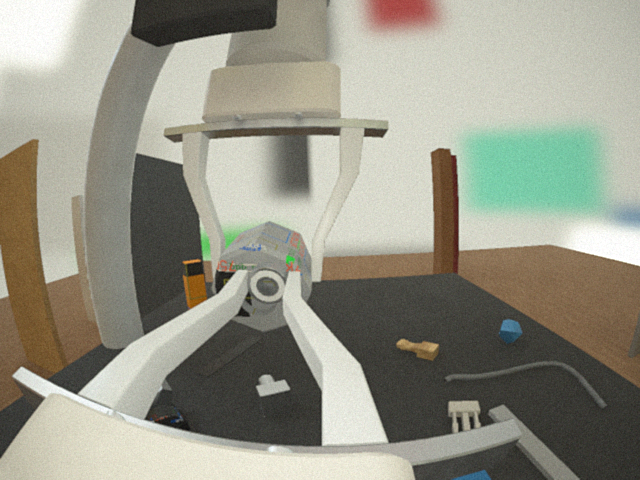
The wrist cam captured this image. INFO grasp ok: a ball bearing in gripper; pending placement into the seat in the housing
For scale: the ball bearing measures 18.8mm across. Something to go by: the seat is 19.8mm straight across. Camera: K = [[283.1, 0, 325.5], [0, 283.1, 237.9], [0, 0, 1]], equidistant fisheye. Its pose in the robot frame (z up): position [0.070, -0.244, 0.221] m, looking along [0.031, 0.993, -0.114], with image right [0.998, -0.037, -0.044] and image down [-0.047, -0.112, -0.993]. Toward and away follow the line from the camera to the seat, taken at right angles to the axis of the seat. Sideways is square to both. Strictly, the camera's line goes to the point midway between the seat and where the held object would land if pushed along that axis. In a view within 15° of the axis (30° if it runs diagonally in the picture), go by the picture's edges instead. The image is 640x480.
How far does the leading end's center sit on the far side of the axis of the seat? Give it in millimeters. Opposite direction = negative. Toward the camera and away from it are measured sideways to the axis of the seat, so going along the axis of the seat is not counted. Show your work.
Leading end at (269, 280), seat at (257, 299)
Gap along the axis ≈ 2.7 mm
Pushed straight in, it lands at (270, 277)
Its miss has a component of 24.9 px towards the camera
Scale that way ≈ 1.75 px/mm
Offset = 24.9 / 1.75 = 14.2 mm
Answer: -14.2
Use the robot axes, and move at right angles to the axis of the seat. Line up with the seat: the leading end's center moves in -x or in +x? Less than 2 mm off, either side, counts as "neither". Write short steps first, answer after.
Move right ≈ -2.3 mm, along [0.90, 0.06, -0.43]
Move away from the camera ≈ 14.2 mm, along [-0.43, 0.21, -0.88]
x: -2.3 × 0.9 + 14.2 × -0.43 = -8.2 mm
Answer: -x
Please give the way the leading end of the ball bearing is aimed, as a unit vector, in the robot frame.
[0.04, 0.98, 0.21]
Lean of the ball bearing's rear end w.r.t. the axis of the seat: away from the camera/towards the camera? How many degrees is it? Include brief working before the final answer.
Leading end at (269, 280)
10 mm back along its center line: (265, 290)
If it were straight, that would be at (265, 290)
The difference has a component of 0.0 px towards the camera
At about 1.95 px/mm, that's 0.0 / 1.95 = 0.0 mm
Its rear end leans asin(0.0 / 10) = 0° that way
Answer: 0 degrees
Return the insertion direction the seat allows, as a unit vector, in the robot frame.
[0.04, 0.98, 0.21]
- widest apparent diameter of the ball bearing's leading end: 40 px
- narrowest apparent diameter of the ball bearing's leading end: 35 px
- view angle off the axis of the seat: 34 degrees
